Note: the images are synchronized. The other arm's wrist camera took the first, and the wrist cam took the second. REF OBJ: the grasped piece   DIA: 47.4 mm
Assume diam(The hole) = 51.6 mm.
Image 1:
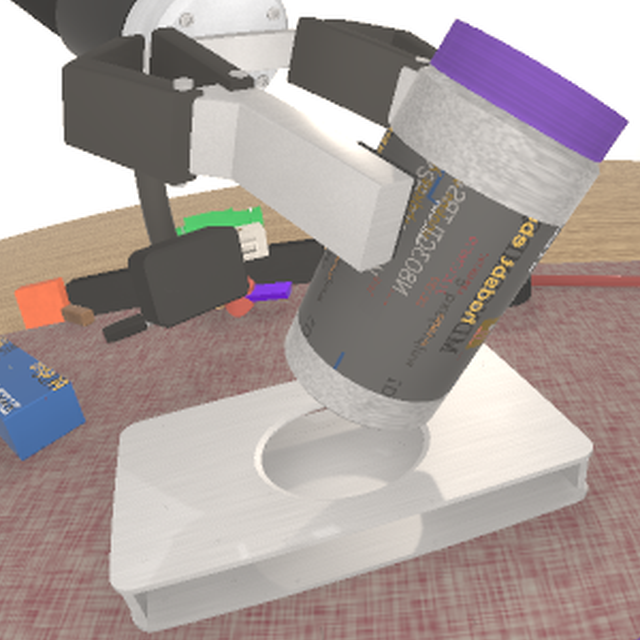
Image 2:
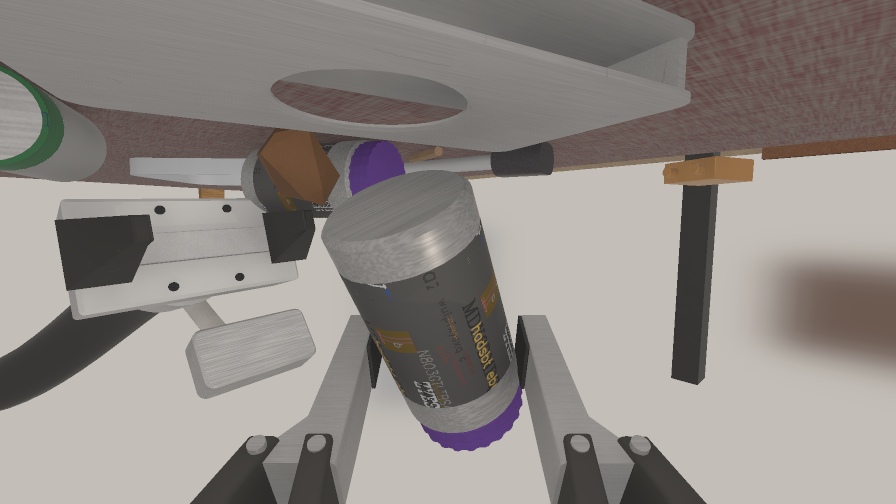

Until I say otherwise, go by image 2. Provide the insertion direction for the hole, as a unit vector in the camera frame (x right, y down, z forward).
[0.01, -1.00, -0.08]

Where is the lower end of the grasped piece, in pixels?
[393, 201]

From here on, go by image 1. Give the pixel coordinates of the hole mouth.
[341, 442]

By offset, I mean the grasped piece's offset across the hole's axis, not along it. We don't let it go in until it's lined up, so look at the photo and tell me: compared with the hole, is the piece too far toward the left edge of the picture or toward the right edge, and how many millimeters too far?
Toward the right edge, 9 mm

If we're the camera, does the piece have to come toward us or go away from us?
away from us

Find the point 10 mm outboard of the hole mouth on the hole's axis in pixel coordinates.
[336, 415]

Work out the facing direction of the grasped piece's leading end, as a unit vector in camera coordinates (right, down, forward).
[-0.47, 0.68, 0.57]

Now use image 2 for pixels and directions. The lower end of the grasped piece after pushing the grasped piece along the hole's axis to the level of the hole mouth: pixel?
[394, 116]

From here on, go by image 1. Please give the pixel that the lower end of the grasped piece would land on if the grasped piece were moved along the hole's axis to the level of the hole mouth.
[369, 445]

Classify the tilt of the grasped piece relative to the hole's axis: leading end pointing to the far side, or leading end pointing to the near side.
Far side

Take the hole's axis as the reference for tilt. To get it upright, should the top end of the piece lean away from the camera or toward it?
away

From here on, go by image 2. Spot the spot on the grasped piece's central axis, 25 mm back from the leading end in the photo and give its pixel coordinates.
[419, 267]

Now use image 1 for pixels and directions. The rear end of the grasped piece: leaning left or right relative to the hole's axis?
Right

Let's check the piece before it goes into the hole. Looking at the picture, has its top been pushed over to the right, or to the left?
Right

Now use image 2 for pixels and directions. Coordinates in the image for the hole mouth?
[373, 108]

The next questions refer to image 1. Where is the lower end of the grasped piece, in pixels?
[360, 374]

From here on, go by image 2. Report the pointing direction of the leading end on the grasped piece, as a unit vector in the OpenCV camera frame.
[-0.27, -0.82, -0.51]

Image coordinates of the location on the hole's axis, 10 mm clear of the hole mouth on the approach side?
[373, 145]

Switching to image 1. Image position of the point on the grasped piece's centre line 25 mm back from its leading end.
[399, 305]

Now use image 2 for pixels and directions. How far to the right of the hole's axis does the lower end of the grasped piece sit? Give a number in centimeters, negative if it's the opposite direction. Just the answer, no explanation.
0.6
